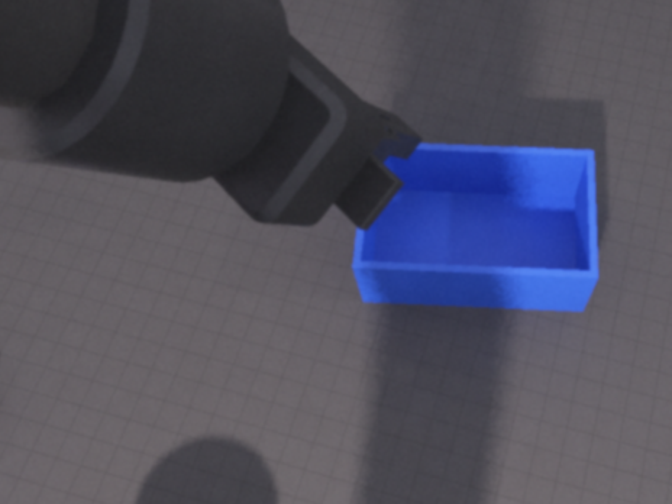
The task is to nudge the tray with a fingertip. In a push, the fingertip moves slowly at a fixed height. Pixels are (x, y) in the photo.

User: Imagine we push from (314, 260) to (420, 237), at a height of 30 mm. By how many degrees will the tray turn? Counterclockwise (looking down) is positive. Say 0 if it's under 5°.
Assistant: 0
